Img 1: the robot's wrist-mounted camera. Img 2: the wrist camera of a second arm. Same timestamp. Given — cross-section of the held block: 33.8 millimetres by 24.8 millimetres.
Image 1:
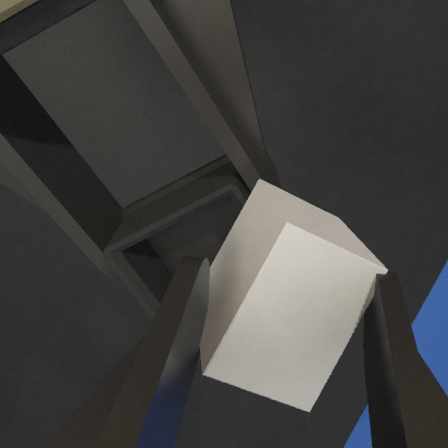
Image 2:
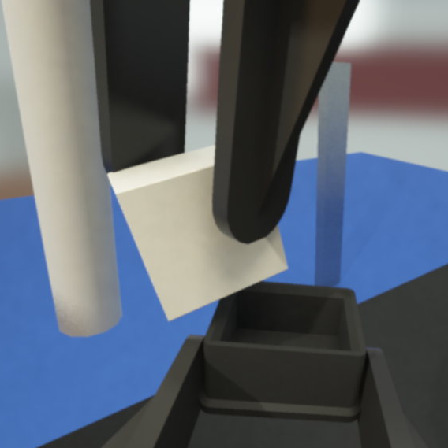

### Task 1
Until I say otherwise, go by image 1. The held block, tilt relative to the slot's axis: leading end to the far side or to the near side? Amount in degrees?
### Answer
12° to the far side

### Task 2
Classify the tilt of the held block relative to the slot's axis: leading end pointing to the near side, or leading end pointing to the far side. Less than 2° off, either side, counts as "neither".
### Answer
Far side

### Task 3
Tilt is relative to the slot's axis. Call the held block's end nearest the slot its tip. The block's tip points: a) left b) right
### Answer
a

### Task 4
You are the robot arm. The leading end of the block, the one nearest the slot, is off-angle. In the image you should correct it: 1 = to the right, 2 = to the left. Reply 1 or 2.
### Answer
1

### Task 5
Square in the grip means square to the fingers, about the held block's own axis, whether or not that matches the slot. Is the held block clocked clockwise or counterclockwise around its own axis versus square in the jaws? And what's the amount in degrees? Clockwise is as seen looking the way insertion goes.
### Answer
25° clockwise

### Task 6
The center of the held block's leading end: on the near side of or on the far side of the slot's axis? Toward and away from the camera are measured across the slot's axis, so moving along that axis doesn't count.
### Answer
Near side

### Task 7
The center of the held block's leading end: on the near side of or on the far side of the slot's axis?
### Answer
Near side

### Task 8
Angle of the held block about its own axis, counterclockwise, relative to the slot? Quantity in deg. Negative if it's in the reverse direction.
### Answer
30

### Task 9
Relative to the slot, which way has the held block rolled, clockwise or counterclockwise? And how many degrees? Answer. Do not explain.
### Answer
30° counterclockwise

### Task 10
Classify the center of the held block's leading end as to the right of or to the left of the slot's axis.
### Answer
Right

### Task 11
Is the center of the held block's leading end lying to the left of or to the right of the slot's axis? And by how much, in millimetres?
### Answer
18.1 mm right

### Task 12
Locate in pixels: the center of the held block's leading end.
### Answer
(268, 254)

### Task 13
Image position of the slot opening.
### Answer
(198, 263)

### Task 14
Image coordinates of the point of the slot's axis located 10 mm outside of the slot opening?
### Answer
(192, 285)

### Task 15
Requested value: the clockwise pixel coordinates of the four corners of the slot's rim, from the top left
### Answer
(118, 255), (229, 198), (277, 272), (170, 324)

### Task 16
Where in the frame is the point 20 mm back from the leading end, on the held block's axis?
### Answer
(284, 289)

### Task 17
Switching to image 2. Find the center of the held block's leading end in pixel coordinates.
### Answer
(218, 276)

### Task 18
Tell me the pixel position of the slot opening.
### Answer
(289, 312)

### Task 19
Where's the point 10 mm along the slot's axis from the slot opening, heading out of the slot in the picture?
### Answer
(291, 283)

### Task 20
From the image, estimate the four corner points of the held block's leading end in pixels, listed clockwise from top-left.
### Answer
(152, 282), (254, 242), (288, 269), (169, 322)

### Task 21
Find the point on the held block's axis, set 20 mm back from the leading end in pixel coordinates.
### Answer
(198, 214)

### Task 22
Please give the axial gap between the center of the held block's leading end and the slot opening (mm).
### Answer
8.9

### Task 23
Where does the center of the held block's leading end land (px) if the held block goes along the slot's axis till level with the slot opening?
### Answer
(218, 302)

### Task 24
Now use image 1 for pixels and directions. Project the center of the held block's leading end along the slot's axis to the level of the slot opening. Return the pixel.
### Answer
(269, 237)

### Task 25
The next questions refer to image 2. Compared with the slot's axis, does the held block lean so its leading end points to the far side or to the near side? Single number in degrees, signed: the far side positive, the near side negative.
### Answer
0
